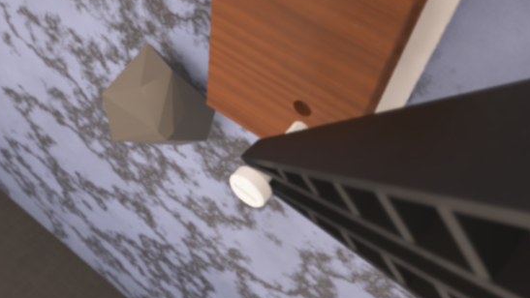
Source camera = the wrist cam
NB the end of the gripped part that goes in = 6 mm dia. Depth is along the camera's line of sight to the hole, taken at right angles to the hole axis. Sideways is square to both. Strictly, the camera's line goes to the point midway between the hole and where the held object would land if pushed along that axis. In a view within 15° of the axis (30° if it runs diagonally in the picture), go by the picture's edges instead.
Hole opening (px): (302, 108)
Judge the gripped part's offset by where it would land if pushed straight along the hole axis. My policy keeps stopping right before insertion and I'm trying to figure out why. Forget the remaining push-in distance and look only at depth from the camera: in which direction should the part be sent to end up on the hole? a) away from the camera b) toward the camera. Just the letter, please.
a
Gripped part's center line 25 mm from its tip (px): (249, 187)
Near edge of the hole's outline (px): (306, 103)
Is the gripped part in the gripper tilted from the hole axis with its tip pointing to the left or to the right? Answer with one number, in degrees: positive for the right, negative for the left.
2
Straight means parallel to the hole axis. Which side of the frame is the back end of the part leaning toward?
Left
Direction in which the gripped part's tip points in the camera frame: [0.61, -0.60, 0.52]
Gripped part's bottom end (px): (302, 128)
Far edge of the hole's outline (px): (298, 113)
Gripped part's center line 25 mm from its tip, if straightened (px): (253, 187)
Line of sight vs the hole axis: 53 degrees
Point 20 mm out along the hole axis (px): (266, 150)
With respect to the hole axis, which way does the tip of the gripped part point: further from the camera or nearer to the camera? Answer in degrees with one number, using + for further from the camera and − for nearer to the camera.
-3
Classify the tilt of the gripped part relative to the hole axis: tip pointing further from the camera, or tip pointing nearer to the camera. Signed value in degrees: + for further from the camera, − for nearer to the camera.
-3
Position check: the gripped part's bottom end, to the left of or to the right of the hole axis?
Right
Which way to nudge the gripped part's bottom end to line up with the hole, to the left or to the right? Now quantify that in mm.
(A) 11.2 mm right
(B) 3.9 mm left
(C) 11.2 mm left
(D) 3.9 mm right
B
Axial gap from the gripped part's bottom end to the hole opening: 8.0 mm
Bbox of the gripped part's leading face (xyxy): [294, 121, 310, 136]
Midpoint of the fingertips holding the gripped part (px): (260, 163)
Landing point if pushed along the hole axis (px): (315, 112)
